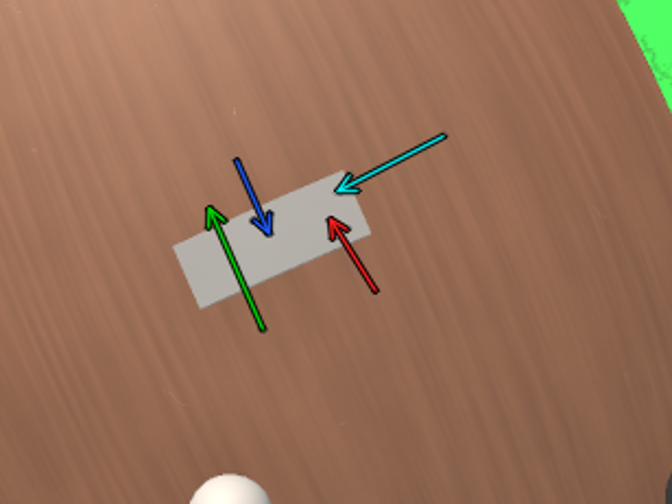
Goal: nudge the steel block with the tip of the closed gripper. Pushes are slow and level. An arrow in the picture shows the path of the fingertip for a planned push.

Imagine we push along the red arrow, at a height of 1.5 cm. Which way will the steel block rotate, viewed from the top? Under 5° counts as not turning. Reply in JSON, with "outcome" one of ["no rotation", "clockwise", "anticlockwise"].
{"outcome": "anticlockwise"}
